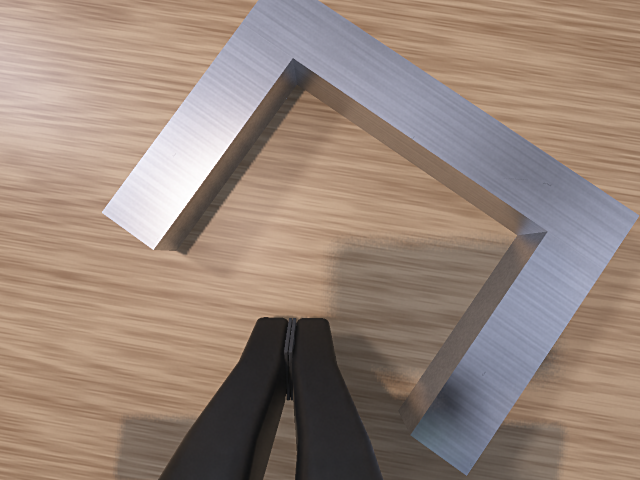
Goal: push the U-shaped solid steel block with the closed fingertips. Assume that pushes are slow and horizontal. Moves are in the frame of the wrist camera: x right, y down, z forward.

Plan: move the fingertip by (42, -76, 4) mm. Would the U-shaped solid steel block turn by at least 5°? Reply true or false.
false

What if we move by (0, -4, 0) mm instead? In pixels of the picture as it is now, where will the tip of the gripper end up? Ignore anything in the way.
(293, 327)

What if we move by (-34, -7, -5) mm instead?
(175, 322)

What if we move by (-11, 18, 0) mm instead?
(257, 399)
